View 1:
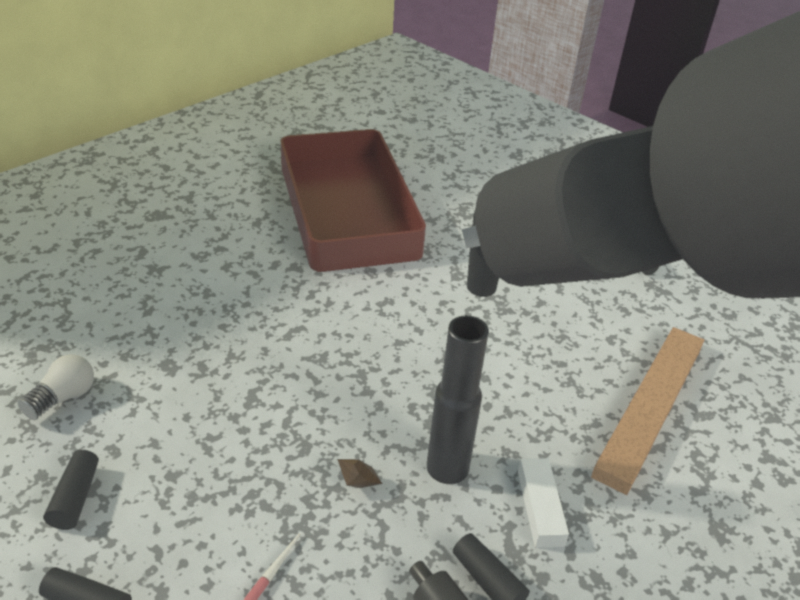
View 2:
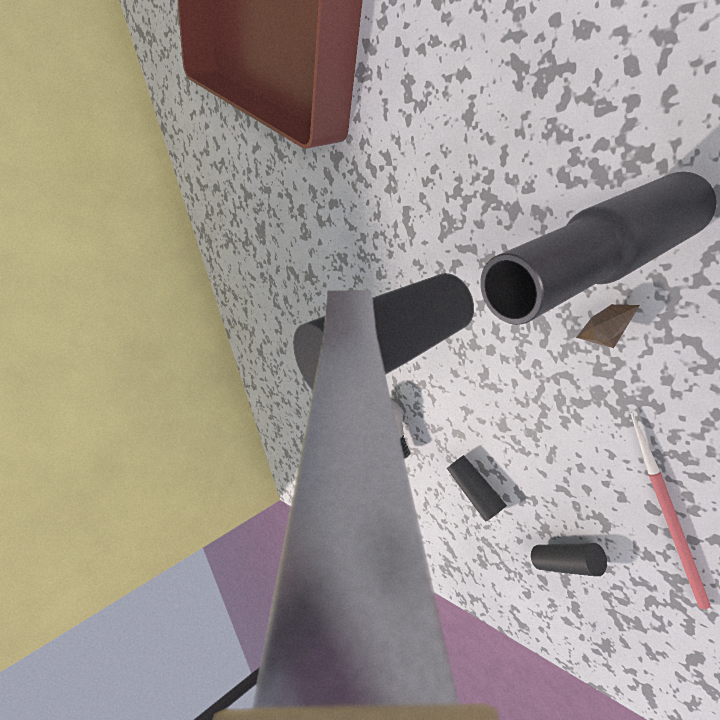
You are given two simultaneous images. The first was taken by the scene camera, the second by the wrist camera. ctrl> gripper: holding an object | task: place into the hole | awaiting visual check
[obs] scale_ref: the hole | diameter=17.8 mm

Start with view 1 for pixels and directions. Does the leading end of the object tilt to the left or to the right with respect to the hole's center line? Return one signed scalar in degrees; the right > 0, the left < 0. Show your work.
Leading end at (481, 287)
10 mm back along its center line: (484, 271)
If it were straight, that would be at (484, 271)
The difference has a component of 0.0 px to the right
At about 2.01 px/mm, that's 0.0 / 2.01 = 0.0 mm
Its tail end leans asin(0.0 / 10) = 0° that way
Final answer: 0
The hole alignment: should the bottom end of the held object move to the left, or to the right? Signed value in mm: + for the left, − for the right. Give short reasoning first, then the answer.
Leading end at (481, 287), hole at (468, 328)
Gap along the axis ≈ 25.8 mm
Pushed straight in, it lands at (475, 324)
Its miss has a component of 6.3 px to the right
Scale that way ≈ 1.91 px/mm
Offset = 6.3 / 1.91 = 3.3 mm
Final answer: 3.3
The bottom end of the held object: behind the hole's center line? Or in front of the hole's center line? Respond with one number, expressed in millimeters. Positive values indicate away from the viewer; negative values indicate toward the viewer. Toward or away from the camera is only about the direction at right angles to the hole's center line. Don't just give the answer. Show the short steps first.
View 1: leading end at (481, 287), hole at (468, 328)
View 2: leading end at (450, 301), hole at (509, 290)
Let g be the gap along the axis, d the offset away from view 1's camera, and s the offset to the right in view 1
s ≈ 3.3 mm
In view 1 it looks 21.6 mm out along the axis: 0.74 g + 0.67 d = 21.6
In view 2 it looks -4.1 mm across the axis (down is positive): -0.98 d - 0.22 s = -4.1
Solving: g = 26.1 mm, d = 3.4 mm
Final answer: 3.4
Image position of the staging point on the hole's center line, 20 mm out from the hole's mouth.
(473, 299)
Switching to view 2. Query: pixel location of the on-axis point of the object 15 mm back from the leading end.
(410, 320)
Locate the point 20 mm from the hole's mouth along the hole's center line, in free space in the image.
(465, 312)
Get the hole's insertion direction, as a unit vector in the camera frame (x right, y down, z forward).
[0.75, -0.37, 0.55]
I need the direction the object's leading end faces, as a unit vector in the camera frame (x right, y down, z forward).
[0.75, -0.37, 0.55]
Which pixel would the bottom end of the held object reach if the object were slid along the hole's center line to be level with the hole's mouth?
(509, 274)
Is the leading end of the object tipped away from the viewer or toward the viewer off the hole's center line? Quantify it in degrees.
0°
